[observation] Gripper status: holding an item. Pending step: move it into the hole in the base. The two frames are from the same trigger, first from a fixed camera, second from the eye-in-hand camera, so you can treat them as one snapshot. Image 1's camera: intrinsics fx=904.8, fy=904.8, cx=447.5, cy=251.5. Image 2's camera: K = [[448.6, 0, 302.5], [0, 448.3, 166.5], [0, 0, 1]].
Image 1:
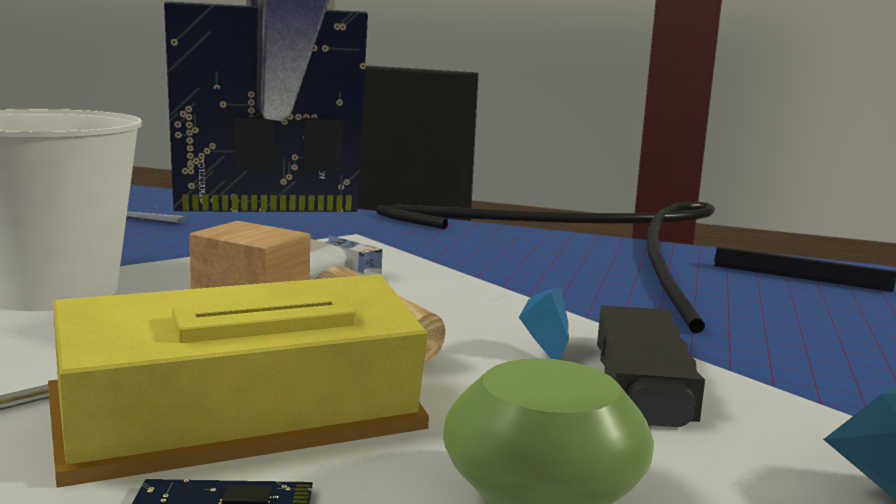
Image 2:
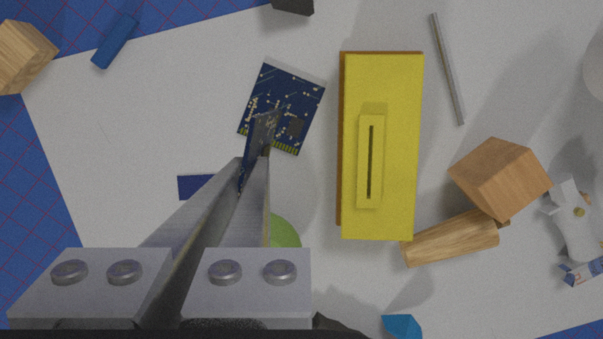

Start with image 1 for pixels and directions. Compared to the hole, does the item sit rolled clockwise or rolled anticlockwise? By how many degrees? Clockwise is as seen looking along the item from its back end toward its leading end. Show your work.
Across its leading end, its midline runs from (174, 210) to (356, 210)
Matched to the hole, that would run from (174, 218) to (352, 203)
So it's rolled about 12° clockwise
Answer: Clockwise, 12 degrees
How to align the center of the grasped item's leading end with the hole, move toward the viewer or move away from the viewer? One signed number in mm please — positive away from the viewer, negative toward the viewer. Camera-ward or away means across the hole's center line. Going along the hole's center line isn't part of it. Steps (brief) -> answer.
Image 1: leading end at (267, 210), hole at (266, 308)
Image 2: leading end at (267, 155), hole at (369, 162)
Let g be the gap along the axis, d the offset away from image 1's camera, and s the offset to the right in image 1
s ≈ -0.8 mm
In image 1 it looks 21.0 mm out along the axis: 0.88 g + 0.47 d = 21.0
In image 2 it looks -39.3 mm across the axis (right is positive): 0.84 d - 0.54 s = -39.3
Solving: g = 49.1 mm, d = -47.3 mm
Answer: 47.3
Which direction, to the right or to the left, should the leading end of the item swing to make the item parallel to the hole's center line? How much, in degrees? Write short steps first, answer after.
Leading end at (267, 210)
10 mm back along its center line: (267, 167)
If it were straight, that would be at (269, 166)
The difference has a component of 1.6 px to the left
At about 4.87 px/mm, that's 1.6 / 4.87 = 0.3 mm
Its back end leans asin(0.3 / 10) = 2° that way, so its leading end points to the right
Answer: Left, 2 degrees
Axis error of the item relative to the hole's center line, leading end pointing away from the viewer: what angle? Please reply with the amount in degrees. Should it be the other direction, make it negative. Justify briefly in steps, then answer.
If it were straight, the item would be seen about 68° from end-on
It's seen about 65° from end-on
Its back end leans 68 - 65 = 3° toward the viewer, so its leading end points away from the viewer
Answer: 3
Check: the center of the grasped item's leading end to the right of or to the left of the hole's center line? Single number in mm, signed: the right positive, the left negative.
-0.8
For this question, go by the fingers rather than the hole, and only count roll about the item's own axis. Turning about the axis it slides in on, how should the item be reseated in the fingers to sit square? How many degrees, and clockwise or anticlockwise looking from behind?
13 degrees anticlockwise
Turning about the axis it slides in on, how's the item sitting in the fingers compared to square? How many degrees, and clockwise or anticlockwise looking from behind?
13 degrees clockwise
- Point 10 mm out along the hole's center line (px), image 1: (267, 277)
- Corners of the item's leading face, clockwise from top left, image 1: (174, 208), (356, 209), (356, 212), (173, 212)
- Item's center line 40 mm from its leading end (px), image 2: (243, 174)
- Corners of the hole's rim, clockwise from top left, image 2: (369, 125), (373, 125), (370, 198), (366, 198)
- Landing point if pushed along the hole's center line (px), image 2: (282, 137)
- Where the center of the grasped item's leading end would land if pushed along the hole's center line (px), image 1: (259, 403)
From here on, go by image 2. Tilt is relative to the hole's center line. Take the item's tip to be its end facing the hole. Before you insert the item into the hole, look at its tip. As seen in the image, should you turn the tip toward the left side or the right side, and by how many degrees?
The left side, 2 degrees
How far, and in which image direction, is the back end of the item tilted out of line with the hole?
2° to the left
